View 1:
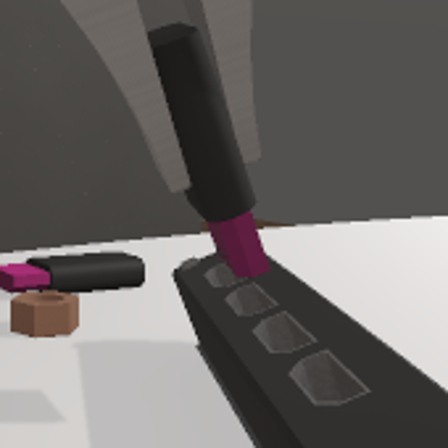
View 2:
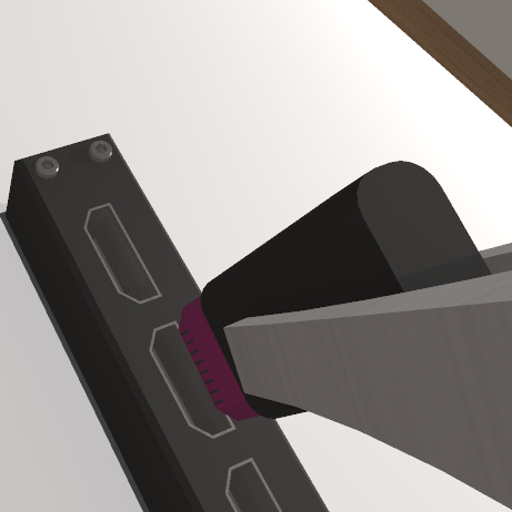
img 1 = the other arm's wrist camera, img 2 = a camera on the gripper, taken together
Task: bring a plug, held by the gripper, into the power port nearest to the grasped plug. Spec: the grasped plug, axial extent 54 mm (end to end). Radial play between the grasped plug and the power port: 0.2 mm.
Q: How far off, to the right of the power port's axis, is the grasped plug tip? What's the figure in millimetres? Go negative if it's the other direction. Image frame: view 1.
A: 1.6
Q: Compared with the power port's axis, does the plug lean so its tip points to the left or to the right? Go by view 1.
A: Left
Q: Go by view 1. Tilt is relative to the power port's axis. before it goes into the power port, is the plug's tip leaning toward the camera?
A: no
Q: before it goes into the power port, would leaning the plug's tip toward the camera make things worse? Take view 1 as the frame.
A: no
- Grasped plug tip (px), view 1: [241, 260]
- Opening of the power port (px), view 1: [248, 300]
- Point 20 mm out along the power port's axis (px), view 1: [217, 219]
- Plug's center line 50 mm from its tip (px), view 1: [168, 51]
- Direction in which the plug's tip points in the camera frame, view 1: [0.32, 0.82, 0.48]
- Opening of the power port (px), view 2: [186, 380]
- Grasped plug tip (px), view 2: [211, 362]
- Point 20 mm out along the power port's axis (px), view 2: [226, 343]
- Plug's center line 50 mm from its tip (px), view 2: [412, 273]
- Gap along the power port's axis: 9.4 mm
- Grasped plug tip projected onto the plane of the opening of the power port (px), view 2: [194, 378]
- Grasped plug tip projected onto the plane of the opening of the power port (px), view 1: [255, 297]
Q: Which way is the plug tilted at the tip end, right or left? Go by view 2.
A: Left
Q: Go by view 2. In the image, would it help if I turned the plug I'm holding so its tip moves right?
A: Yes
